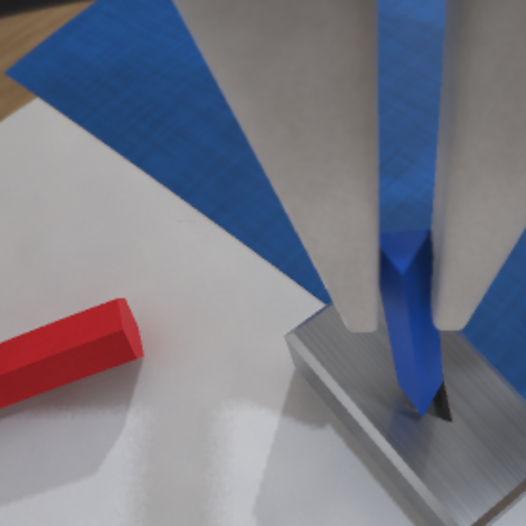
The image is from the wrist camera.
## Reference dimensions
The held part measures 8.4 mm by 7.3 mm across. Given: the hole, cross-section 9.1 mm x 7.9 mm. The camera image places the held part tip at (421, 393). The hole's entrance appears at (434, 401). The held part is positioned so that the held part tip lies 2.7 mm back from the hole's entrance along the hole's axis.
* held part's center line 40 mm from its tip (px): (403, 260)
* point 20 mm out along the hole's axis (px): (440, 358)
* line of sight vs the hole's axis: 20°
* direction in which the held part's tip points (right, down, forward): [0.15, 0.43, 0.89]
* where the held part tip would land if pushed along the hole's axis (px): (420, 399)
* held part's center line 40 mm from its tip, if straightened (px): (430, 286)
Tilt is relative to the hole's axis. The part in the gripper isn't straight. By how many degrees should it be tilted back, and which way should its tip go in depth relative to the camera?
6°, tip away from the camera
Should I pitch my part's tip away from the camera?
Yes.
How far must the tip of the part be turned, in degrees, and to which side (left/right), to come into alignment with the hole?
6 degrees, left
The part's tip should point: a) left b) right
a
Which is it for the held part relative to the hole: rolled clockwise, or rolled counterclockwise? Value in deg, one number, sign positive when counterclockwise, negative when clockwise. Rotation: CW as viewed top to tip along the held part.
-37
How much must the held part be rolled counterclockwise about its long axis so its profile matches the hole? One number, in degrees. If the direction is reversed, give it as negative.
37
